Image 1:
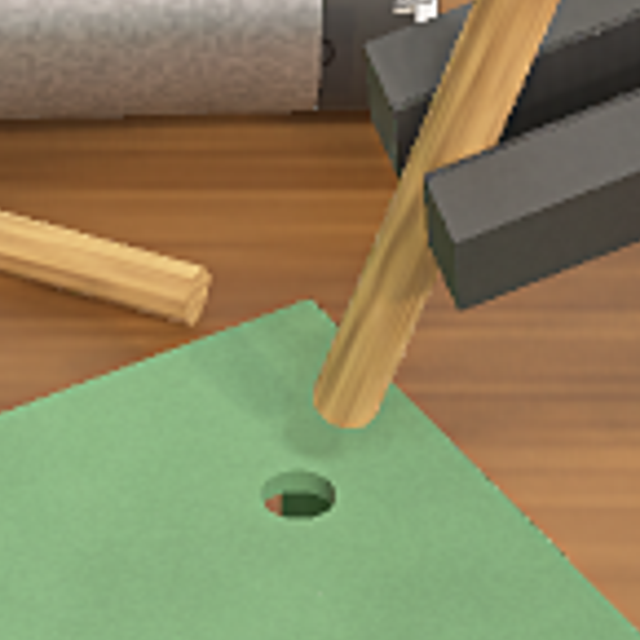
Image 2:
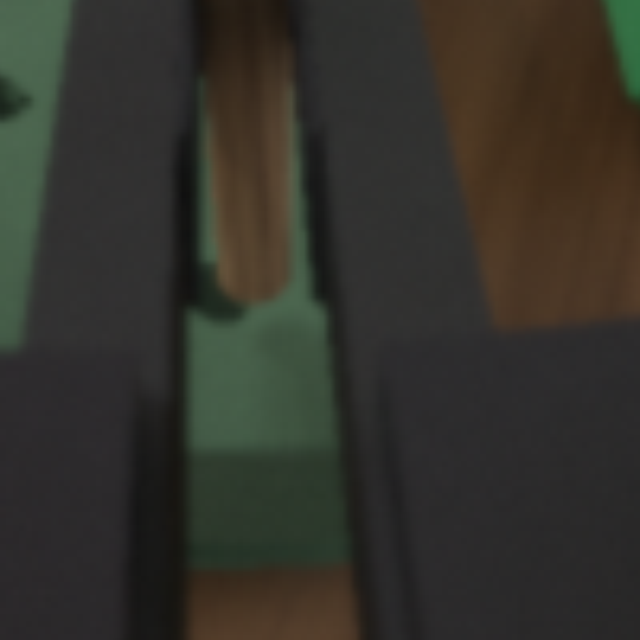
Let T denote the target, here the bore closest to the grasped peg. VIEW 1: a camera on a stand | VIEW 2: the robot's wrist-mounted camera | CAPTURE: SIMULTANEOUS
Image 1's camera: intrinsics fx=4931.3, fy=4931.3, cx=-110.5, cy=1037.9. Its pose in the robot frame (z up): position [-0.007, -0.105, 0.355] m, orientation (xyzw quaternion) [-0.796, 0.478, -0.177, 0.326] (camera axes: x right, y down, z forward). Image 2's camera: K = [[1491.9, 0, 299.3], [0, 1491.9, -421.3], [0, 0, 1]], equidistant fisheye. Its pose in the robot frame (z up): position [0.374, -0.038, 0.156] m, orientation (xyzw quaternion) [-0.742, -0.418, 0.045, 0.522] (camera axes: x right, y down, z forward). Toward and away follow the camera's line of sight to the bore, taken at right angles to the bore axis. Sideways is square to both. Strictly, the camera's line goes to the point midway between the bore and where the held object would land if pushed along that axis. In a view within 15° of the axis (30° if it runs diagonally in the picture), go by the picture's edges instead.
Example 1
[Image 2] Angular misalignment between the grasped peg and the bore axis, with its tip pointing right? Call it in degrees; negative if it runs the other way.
18
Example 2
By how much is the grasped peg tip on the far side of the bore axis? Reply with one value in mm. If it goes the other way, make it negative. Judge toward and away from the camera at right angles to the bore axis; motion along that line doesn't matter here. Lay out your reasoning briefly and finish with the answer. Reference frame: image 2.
Image 2: tip at (254, 273), bore at (216, 291)
Image 1: tip at (345, 398), bore at (298, 494)
Let g be the gap along the axis, d the offset away from image 2's camera, and s the offset to the right in image 2
s ≈ 2.1 mm
In image 2 it looks 3.4 mm out along the axis: 0.61 g + 0.79 d - 0.01 s = 3.4
In image 1 it looks 4.3 mm across the axis (right is positive): -1.0 d + 0.06 s = 4.3
Solving: g = 11.0 mm, d = -4.2 mm
Final answer: -4.2
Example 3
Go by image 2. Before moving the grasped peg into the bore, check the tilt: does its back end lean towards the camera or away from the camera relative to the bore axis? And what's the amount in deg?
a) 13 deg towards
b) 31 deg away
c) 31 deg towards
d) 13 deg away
a
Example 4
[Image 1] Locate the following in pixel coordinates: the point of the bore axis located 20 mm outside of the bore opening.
(304, 336)
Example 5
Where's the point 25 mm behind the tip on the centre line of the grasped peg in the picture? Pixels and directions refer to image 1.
(404, 261)
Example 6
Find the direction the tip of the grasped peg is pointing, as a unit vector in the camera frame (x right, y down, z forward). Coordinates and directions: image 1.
[-0.14, 0.40, 0.91]
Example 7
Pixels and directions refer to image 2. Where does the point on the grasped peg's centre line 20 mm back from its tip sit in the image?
(249, 152)
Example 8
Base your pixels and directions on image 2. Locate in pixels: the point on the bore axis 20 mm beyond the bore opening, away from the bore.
(289, 182)
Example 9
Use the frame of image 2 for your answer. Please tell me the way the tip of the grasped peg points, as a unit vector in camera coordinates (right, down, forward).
[0.00, 0.84, 0.54]
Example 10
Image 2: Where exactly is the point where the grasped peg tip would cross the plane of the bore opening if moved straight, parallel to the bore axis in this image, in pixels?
(215, 329)
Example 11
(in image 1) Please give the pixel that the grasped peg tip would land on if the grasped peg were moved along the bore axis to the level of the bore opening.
(341, 484)
